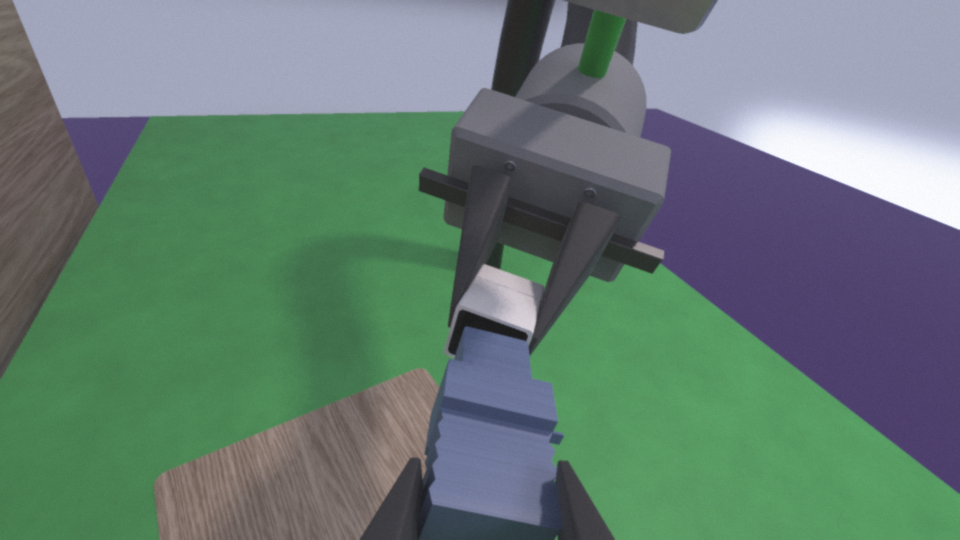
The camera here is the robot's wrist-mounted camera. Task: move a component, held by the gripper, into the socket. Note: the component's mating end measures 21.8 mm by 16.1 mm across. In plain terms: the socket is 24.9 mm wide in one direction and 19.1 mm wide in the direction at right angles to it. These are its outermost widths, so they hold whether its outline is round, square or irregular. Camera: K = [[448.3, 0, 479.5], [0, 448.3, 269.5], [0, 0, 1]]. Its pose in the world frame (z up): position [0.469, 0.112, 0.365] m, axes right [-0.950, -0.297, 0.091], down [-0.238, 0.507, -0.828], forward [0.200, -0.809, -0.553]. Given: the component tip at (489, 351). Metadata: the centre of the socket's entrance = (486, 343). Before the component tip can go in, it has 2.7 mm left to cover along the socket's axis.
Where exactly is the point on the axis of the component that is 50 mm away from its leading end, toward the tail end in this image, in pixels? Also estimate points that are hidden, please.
(488, 483)
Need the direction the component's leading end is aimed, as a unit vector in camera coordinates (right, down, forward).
[0.02, -0.48, 0.88]
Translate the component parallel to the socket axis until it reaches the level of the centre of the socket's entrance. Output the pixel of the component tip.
(491, 346)
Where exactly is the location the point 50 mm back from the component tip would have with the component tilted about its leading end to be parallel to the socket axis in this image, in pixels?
(445, 464)
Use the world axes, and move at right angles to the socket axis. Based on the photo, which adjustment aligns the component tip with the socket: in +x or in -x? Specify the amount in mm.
+x, 1.9 mm
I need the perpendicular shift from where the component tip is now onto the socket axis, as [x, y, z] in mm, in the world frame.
[1.9, -0.1, 0.9]
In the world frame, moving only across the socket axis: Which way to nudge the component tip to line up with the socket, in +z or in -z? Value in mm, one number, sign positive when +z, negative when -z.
0.9
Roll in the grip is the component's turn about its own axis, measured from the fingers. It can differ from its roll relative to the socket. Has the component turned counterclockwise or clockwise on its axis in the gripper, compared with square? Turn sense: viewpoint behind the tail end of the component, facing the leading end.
Clockwise
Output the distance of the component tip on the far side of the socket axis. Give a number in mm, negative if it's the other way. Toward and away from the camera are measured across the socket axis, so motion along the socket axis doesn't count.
0.6
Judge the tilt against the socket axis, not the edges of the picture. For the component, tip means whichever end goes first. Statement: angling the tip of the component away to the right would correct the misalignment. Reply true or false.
true
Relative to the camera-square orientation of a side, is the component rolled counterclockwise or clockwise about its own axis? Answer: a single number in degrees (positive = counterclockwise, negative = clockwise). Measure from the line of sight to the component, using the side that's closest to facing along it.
-16
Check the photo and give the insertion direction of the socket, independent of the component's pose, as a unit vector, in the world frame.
[0.05, -0.99, -0.16]
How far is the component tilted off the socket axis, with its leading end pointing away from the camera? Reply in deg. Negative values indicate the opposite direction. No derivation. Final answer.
-2
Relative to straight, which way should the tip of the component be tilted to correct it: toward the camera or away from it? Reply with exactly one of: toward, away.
away
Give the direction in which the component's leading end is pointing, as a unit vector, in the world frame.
[0.27, -0.96, -0.09]
